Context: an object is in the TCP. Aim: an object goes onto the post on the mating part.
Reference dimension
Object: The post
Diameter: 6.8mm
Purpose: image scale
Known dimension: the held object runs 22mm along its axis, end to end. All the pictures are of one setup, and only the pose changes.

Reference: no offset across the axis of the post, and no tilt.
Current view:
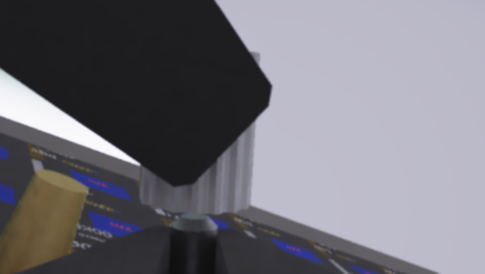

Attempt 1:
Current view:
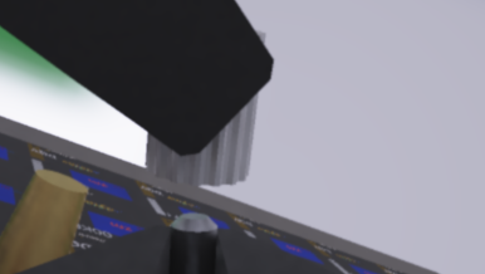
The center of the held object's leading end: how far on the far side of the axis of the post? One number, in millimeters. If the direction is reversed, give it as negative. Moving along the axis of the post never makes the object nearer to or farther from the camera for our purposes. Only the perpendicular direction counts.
7.2
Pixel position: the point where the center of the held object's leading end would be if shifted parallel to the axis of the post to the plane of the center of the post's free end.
(195, 205)

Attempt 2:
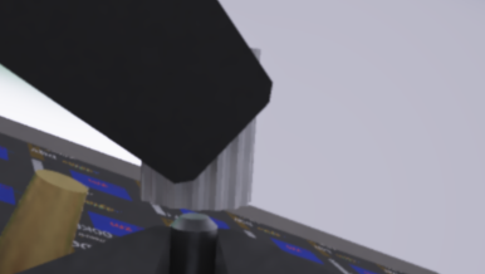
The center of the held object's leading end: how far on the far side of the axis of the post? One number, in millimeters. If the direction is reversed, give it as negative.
0.0
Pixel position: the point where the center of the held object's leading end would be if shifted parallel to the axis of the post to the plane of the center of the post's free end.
(195, 216)

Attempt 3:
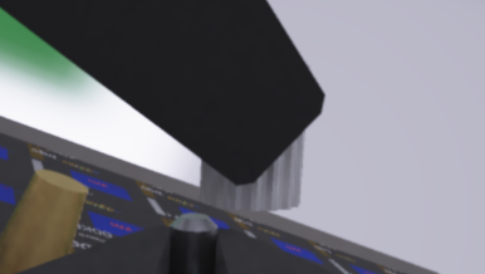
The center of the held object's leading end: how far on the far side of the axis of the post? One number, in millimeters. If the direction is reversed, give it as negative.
8.5
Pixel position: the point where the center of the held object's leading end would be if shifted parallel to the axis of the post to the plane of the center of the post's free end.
(249, 206)

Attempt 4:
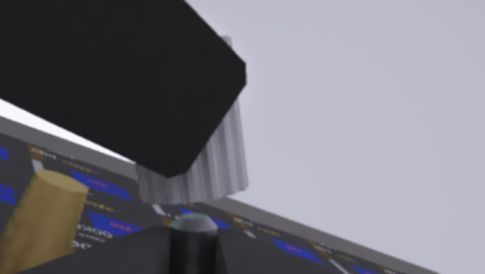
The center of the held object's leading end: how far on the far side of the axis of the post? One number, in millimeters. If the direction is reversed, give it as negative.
1.7
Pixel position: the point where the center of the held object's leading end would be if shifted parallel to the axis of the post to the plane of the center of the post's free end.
(194, 213)
